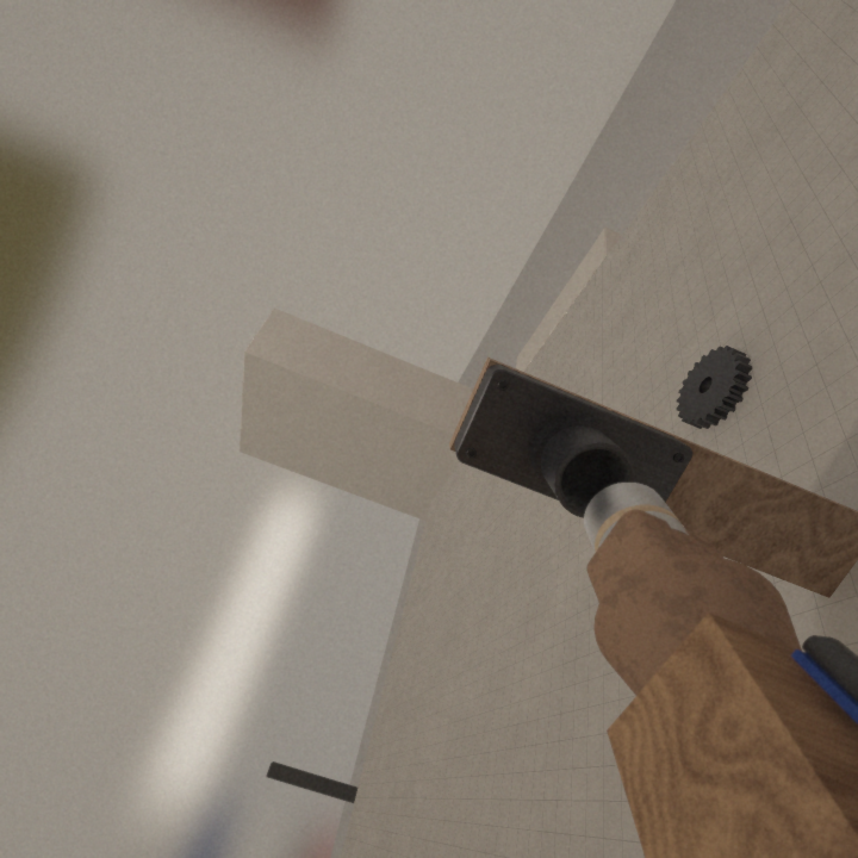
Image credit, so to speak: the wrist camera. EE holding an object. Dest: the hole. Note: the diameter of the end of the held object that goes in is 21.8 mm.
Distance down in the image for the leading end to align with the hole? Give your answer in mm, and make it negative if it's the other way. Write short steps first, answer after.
Leading end at (623, 515), hole at (595, 481)
Gap along the axis ≈ 28.9 mm
Pushed straight in, it lands at (590, 477)
Its miss has a component of 4.4 px up in the image
Scale that way ≈ 2.84 px/mm
Offset = 4.4 / 2.84 = 1.5 mm
Answer: +1.5
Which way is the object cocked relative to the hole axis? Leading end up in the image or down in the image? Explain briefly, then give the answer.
Leading end at (623, 515)
50 mm back along its center line: (707, 657)
If it were straight, that would be at (729, 637)
The difference has a component of 21.5 px down in the image
At about 4.7 px/mm, that's 21.5 / 4.7 = 4.6 mm
Its tail end leans asin(4.6 / 50) = 5° that way, so its leading end points up in the image
Answer: Up
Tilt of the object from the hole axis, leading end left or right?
Right
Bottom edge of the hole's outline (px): (592, 512)
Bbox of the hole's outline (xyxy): [562, 450, 629, 512]
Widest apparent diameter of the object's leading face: 78 px
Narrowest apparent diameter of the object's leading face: 64 px
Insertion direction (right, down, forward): [0.00, -0.29, 0.96]
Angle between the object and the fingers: 6°
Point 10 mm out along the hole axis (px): (606, 493)
